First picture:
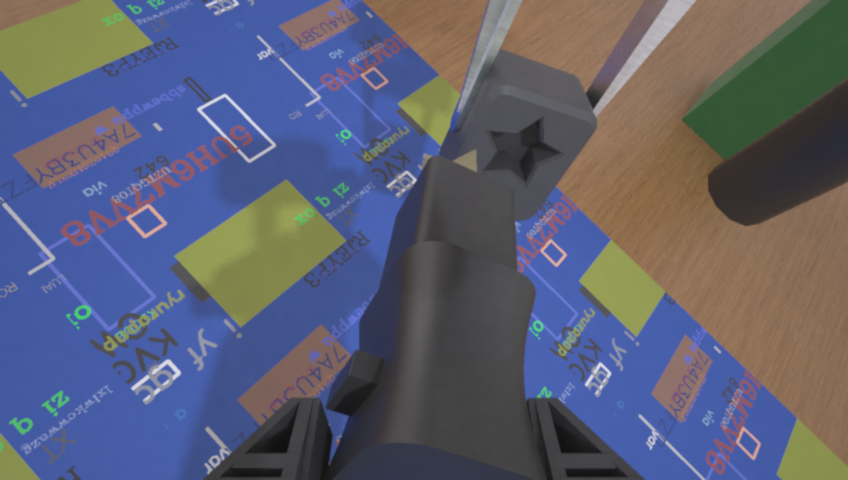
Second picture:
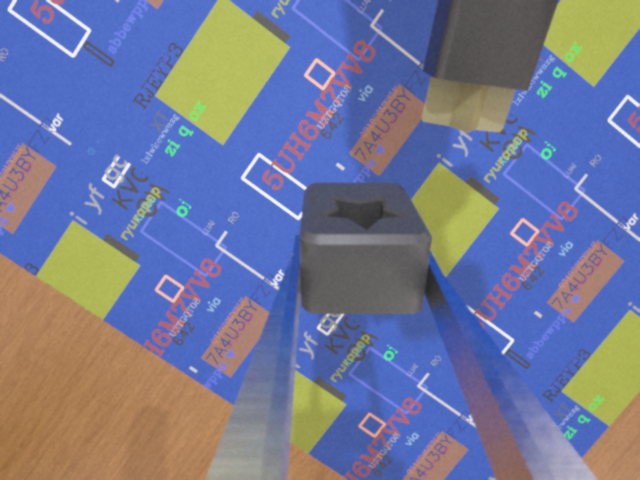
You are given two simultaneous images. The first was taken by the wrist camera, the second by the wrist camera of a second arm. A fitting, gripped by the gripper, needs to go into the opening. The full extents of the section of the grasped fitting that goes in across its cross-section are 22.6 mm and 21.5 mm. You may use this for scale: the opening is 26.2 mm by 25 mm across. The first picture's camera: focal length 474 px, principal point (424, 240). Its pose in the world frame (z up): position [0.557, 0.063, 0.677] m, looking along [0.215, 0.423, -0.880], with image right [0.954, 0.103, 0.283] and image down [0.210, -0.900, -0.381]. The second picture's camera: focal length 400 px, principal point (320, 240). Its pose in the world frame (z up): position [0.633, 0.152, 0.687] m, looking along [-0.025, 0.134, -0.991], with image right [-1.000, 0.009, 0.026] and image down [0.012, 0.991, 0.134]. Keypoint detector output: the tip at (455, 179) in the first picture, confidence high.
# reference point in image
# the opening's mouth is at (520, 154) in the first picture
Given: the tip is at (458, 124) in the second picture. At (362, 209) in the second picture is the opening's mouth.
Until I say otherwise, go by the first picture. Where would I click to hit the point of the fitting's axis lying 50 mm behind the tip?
(440, 325)
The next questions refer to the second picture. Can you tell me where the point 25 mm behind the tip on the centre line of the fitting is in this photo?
(485, 26)
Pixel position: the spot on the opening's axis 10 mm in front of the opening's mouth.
(363, 180)
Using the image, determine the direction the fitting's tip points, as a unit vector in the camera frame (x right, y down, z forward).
[-0.12, 0.88, 0.46]
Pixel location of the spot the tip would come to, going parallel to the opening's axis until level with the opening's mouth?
(444, 214)
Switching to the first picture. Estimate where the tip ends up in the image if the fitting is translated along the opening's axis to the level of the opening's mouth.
(452, 123)
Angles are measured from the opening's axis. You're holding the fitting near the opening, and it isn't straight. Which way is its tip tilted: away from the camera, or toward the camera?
away
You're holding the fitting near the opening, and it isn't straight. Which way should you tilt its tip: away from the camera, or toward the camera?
toward
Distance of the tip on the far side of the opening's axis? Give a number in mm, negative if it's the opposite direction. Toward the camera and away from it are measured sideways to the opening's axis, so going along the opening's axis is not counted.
-17
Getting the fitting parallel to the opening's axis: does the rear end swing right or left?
right
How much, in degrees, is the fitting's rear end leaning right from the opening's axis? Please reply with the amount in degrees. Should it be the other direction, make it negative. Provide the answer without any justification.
-5
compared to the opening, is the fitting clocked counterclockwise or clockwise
clockwise
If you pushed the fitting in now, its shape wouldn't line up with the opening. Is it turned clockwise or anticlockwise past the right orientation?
It's turned clockwise past it.
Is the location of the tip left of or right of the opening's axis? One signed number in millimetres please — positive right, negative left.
-20
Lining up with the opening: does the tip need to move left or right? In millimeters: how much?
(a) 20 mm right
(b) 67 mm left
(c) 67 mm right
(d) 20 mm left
a
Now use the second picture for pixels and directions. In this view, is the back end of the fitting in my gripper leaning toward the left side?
No
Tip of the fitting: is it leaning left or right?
Left.
